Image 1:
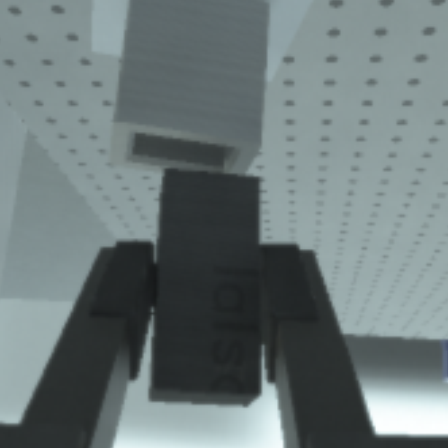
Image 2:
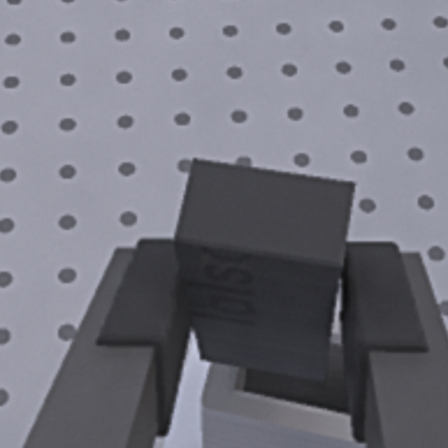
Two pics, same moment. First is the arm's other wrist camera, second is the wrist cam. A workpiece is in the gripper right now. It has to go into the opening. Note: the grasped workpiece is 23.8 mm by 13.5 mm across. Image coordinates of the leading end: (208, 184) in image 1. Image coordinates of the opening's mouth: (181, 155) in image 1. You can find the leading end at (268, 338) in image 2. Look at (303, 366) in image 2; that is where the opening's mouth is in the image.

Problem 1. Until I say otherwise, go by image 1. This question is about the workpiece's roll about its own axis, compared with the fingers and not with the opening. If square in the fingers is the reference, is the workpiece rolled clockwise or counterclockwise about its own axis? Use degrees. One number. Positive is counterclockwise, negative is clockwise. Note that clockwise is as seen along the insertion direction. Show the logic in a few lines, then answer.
Across its leading end, its midline runs from (163, 180) to (252, 188)
Square in the fingers, that would run from (163, 183) to (253, 184)
So it's rolled about 9° clockwise
Final answer: -9

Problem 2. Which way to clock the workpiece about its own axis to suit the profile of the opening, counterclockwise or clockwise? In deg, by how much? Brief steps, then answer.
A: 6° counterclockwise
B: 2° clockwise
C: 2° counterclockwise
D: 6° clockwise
Across its leading end, its midline runs from (163, 180) to (252, 188)
Matched to the opening, that would run from (163, 179) to (252, 188)
So it's rolled about 2° counterclockwise
Final answer: B

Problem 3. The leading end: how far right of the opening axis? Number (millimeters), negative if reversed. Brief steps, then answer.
Leading end at (208, 184), opening at (181, 155)
Gap along the axis ≈ 6.1 mm
Pushed straight in, it lands at (210, 161)
Its miss has a component of 29.2 px right
Scale that way ≈ 3.92 px/mm
Offset = 29.2 / 3.92 = 7.4 mm
Final answer: 7.4

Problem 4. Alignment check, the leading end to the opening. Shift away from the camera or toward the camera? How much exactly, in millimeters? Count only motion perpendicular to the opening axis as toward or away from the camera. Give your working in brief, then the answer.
Image 1: leading end at (208, 184), opening at (181, 155)
Image 2: leading end at (268, 338), opening at (303, 366)
Let g be the gap along the axis, d the offset away from image 1's camera, and s the offset to the right in image 1
s ≈ 7.4 mm
In image 1 it looks 6.5 mm out along the axis: 0.91 g + 0.42 d - 0.01 s = 6.5
In image 2 it looks 3.8 mm out along the axis: 0.4 g + 0.91 d - 0.11 s = 3.8
Solving: g = 6.1 mm, d = 2.4 mm
Final answer: 2.4 mm toward

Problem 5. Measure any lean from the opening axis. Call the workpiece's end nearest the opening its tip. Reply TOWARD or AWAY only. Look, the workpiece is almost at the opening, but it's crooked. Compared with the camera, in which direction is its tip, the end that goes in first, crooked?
AWAY

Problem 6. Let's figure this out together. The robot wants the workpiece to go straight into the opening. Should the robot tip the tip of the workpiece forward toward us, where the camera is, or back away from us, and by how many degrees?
Forward toward us, 6 degrees.
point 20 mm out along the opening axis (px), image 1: (174, 230)
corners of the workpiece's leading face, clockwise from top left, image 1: (165, 167), (257, 176), (247, 199), (161, 191)
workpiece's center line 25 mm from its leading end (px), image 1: (206, 276)
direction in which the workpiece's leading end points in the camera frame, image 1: [0.03, -0.93, 0.36]
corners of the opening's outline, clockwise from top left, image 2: (249, 321), (370, 347), (358, 414), (233, 386)
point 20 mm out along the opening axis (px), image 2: (312, 322)
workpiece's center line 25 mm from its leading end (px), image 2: (267, 289)
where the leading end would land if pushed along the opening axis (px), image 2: (266, 351)

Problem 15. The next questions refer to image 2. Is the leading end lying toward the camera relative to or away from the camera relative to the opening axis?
away
